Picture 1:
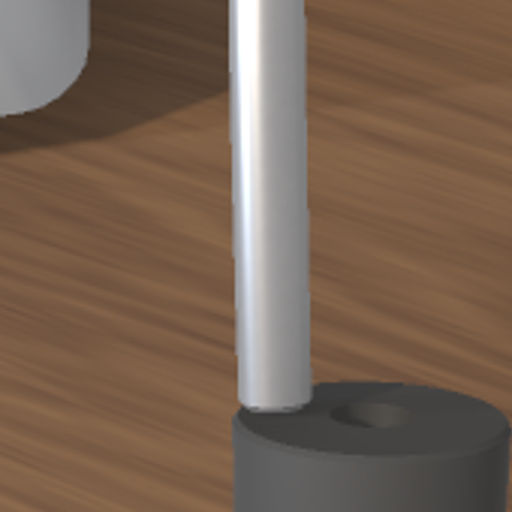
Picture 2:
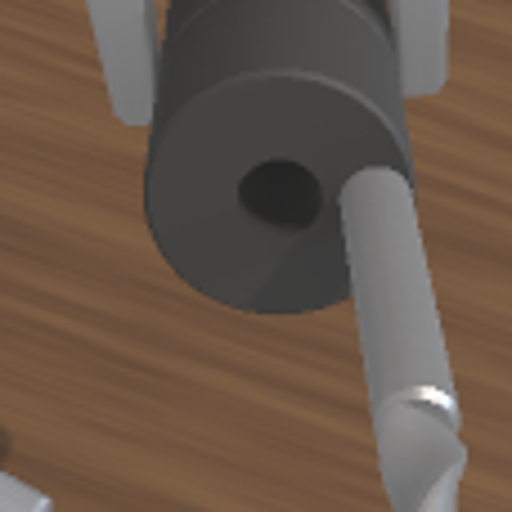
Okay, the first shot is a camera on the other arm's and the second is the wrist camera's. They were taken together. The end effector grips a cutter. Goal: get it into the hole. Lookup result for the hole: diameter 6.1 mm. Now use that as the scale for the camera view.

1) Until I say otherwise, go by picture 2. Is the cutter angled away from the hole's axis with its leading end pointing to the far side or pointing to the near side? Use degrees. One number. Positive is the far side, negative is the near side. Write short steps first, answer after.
Leading end at (375, 196)
30 mm back along its center line: (419, 436)
If it were straight, that would be at (400, 425)
The difference has a component of 12.3 px to the far side
At about 14.54 px/mm, that's 12.3 / 14.54 = 0.8 mm
Its tail end leans asin(0.8 / 30) = 2° that way, so its leading end points to the near side
Answer: -2
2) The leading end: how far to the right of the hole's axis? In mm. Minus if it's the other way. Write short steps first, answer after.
Leading end at (375, 196), hole at (279, 198)
Gap along the axis ≈ 0.5 mm
Pushed straight in, it lands at (374, 193)
Its miss has a component of 95.3 px right
Scale that way ≈ 14.05 px/mm
Offset = 95.3 / 14.05 = 6.8 mm
Answer: +6.8
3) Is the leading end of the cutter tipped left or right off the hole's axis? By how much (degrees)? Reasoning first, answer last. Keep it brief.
Leading end at (375, 196)
30 mm back along its center line: (419, 436)
If it were straight, that would be at (400, 425)
The difference has a component of 18.5 px right
At about 17.37 px/mm, that's 18.5 / 17.37 = 1.1 mm
Its tail end leans asin(1.1 / 30) = 2° that way, so its leading end points left
Answer: Left, 2°
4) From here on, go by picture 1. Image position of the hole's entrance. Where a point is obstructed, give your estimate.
(372, 414)
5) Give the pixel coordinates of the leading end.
(275, 406)
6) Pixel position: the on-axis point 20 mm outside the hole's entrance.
(380, 127)
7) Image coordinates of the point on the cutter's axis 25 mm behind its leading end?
(267, 43)
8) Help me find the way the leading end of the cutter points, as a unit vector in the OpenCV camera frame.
[0.01, 0.96, 0.28]
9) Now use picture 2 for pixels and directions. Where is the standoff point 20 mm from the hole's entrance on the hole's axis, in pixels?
(281, 340)
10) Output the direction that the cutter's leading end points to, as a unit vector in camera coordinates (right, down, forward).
[-0.11, -0.47, 0.87]
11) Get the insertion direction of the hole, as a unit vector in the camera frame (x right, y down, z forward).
[-0.07, -0.45, 0.89]
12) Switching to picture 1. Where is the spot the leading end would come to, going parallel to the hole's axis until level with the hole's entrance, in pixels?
(275, 413)
